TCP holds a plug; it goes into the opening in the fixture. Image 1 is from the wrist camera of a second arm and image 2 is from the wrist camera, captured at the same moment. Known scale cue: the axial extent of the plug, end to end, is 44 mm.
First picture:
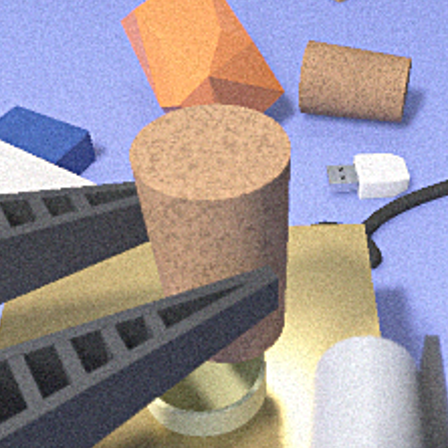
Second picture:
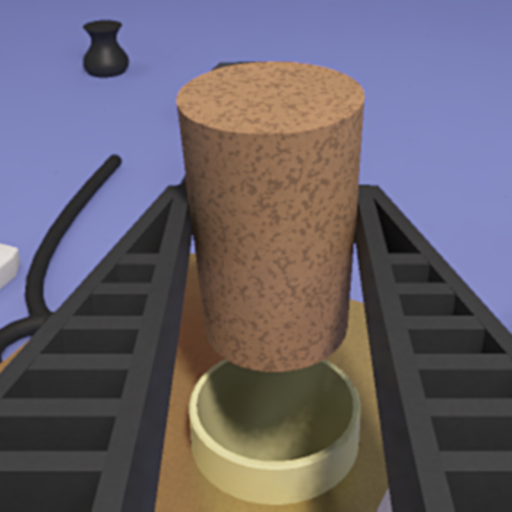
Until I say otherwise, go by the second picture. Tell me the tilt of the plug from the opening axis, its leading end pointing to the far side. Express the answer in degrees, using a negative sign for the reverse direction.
0
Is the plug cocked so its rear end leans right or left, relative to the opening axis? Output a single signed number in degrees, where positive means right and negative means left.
-1
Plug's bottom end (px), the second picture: (276, 323)
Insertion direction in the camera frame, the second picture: [0.00, 0.89, 0.45]
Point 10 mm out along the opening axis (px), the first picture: (198, 336)
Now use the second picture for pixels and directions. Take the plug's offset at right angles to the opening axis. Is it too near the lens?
No
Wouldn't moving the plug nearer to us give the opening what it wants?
Yes
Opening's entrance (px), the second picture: (274, 401)
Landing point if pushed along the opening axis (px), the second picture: (276, 372)
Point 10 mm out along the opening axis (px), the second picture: (275, 357)
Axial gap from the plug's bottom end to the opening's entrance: 11 mm
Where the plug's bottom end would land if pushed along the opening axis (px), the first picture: (231, 352)
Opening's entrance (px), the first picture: (202, 364)
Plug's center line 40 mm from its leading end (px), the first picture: (212, 170)
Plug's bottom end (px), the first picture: (228, 321)
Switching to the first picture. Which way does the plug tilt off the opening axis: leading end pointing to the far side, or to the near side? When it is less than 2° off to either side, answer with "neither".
neither
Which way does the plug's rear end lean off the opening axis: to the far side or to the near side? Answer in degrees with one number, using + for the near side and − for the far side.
-1
